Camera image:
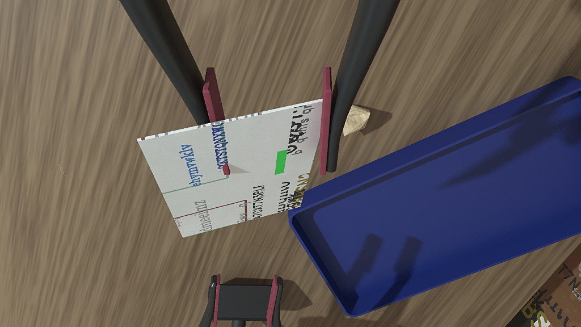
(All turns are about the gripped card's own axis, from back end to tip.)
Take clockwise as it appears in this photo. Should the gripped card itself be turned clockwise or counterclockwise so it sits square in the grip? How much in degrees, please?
18 degrees clockwise
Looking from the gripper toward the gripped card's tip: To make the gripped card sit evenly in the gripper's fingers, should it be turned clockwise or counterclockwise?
clockwise
